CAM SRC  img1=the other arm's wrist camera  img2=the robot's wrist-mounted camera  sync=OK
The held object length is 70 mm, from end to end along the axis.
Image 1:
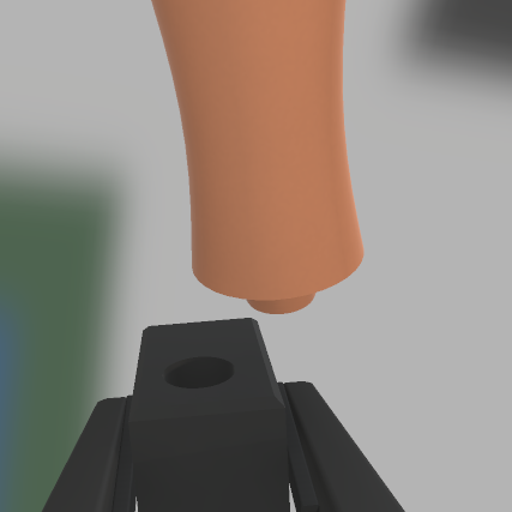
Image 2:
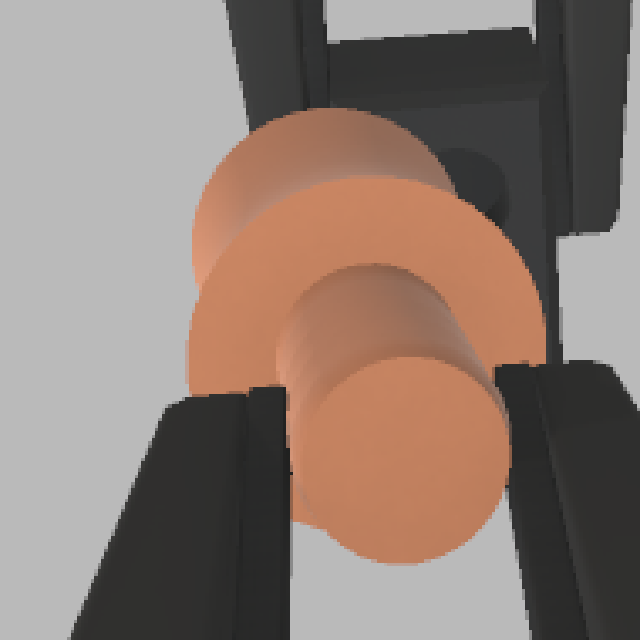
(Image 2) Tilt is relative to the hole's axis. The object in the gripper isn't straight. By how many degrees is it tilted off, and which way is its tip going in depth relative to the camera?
13°, tip away from the camera

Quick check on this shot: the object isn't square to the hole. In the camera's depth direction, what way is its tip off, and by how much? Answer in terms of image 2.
Away from the camera, 13°

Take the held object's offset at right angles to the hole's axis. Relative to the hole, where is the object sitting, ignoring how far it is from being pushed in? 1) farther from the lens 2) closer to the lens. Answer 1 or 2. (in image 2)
2

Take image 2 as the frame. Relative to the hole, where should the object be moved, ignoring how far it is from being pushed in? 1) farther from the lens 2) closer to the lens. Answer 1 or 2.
1

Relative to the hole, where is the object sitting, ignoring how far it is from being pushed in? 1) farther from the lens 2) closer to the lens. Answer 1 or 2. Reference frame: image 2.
2

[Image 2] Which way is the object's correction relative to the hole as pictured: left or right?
Right

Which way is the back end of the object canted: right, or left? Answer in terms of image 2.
It's canted right.
